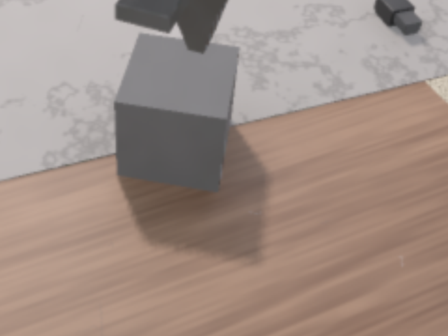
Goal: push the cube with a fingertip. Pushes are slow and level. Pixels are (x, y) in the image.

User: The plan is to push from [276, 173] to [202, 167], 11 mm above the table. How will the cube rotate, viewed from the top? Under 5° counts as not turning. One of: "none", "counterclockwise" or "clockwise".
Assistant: clockwise
